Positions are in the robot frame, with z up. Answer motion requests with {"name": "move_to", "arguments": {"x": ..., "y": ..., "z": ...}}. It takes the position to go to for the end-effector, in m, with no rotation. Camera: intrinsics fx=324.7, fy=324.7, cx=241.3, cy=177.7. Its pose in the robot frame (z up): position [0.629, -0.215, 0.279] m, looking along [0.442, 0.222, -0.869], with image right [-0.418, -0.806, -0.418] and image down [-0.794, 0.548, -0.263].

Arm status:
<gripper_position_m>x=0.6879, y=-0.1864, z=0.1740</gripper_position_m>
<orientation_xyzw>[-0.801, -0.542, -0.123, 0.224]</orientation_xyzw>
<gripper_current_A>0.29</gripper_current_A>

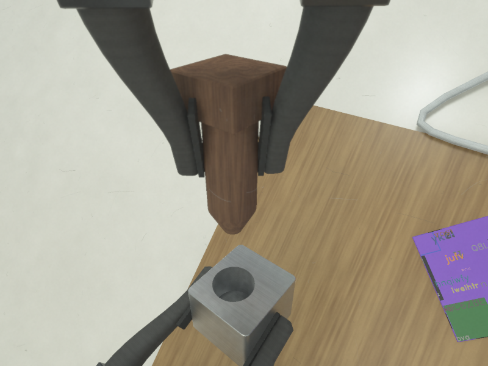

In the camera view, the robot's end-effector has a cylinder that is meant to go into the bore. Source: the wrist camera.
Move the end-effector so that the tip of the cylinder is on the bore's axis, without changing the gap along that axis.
{"name": "move_to", "arguments": {"x": 0.6881, "y": -0.1862, "z": 0.1741}}
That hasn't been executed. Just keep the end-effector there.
{"name": "move_to", "arguments": {"x": 0.6879, "y": -0.1864, "z": 0.1740}}
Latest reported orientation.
[-0.801, -0.542, -0.123, 0.224]
